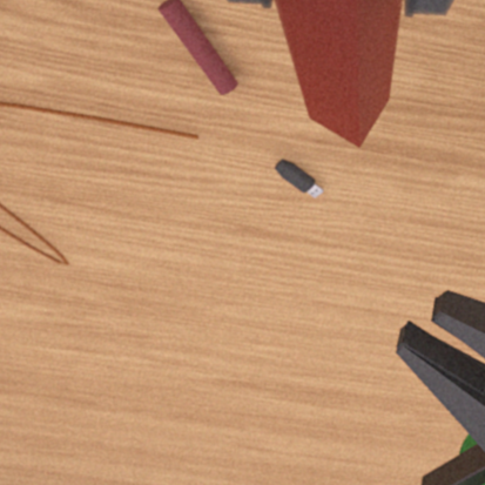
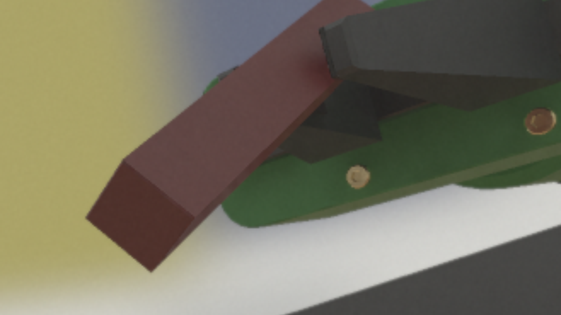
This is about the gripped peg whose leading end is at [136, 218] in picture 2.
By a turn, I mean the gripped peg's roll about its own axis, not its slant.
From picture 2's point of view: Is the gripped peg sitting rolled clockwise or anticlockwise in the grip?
Anticlockwise

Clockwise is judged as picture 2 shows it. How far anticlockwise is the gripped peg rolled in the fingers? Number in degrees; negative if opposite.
29

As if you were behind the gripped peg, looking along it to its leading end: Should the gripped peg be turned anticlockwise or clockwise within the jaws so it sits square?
Anticlockwise
